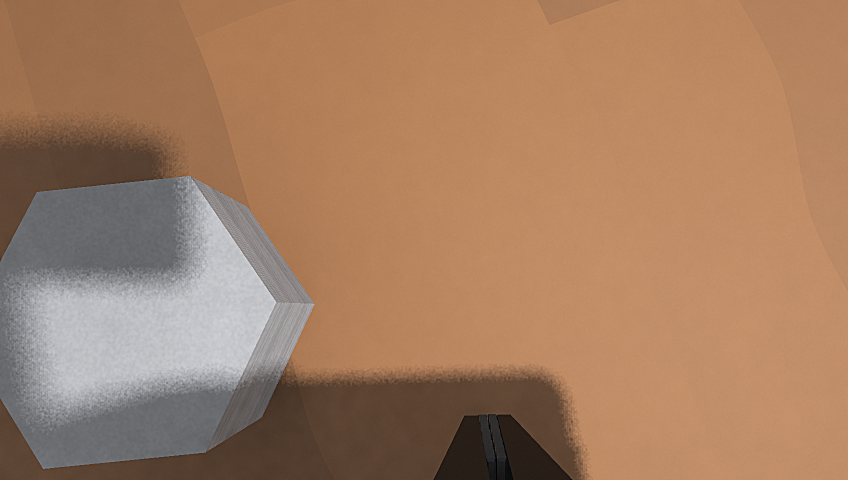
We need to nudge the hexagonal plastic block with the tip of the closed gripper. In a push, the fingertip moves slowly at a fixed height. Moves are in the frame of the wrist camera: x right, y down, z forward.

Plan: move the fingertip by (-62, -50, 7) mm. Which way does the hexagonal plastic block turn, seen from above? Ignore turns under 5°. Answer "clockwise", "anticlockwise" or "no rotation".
anticlockwise

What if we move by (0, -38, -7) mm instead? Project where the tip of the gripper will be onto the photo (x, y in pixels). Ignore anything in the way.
(491, 275)
